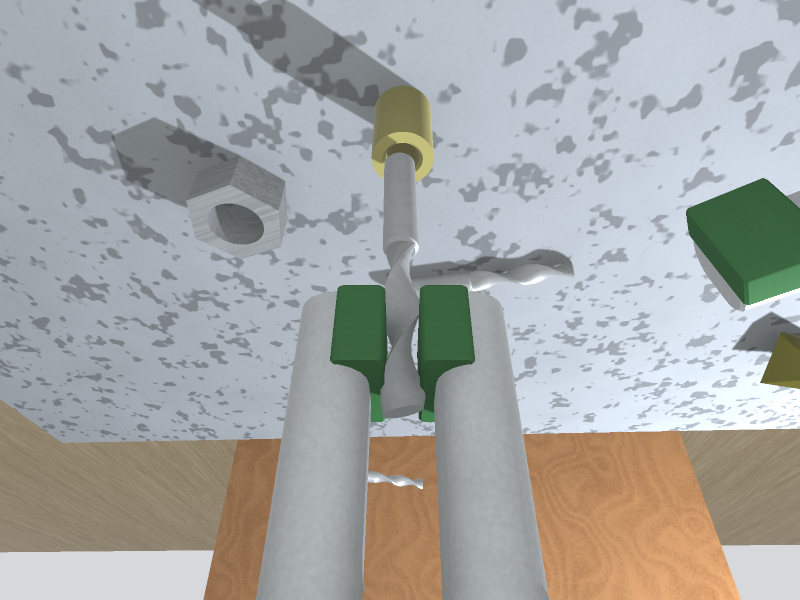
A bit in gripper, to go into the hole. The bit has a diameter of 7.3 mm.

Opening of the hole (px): (402, 159)
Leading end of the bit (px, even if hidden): (399, 163)
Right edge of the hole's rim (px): (419, 159)
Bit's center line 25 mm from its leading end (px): (400, 236)
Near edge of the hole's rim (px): (402, 144)
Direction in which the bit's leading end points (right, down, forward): [-0.01, -0.78, 0.63]
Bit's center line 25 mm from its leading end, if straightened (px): (399, 236)
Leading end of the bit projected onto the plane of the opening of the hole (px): (399, 159)
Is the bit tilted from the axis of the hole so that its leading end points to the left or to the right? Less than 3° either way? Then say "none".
none
